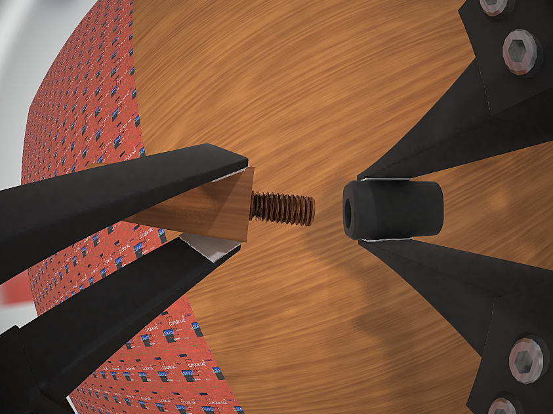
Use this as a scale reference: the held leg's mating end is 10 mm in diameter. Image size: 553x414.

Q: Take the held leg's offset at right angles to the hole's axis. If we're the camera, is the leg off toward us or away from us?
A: toward us
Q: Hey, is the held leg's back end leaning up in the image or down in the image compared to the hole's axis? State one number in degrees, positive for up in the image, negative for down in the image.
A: +7
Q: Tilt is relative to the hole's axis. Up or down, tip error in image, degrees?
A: Down 7°
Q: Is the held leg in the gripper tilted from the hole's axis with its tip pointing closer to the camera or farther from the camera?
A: Farther
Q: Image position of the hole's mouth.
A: (347, 213)
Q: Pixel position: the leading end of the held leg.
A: (311, 211)
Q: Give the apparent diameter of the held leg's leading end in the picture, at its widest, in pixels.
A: 29
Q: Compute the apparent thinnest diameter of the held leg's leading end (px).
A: 7
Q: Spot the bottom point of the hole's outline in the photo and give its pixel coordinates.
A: (347, 228)
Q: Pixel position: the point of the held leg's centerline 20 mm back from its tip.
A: (249, 205)
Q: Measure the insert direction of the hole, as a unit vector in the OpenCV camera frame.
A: [1.00, -0.02, -0.01]
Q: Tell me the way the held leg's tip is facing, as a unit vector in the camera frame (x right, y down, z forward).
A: [0.98, 0.10, 0.16]
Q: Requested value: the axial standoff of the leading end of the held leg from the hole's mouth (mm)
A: 13.9
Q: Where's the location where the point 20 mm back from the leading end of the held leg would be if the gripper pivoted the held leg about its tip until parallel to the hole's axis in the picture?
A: (250, 212)
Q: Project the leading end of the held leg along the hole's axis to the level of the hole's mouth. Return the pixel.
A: (353, 210)
